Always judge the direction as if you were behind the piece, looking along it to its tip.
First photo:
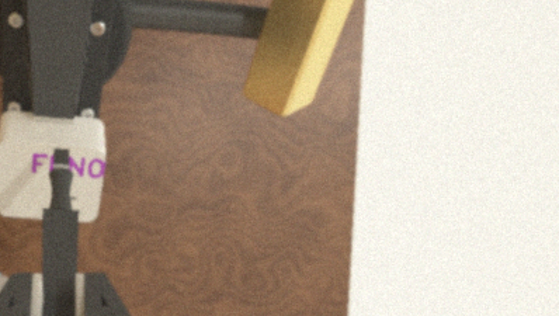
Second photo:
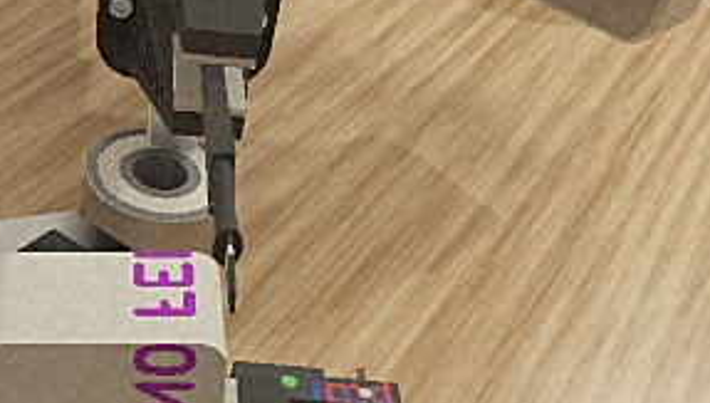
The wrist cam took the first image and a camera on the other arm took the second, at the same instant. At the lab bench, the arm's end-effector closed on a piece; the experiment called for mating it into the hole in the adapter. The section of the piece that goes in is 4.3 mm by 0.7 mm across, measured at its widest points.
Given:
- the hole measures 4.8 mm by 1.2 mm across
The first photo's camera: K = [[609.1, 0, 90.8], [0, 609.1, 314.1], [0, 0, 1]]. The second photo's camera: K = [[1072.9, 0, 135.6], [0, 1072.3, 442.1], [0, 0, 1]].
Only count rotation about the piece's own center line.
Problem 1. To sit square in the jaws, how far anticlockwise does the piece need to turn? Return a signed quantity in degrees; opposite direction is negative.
5
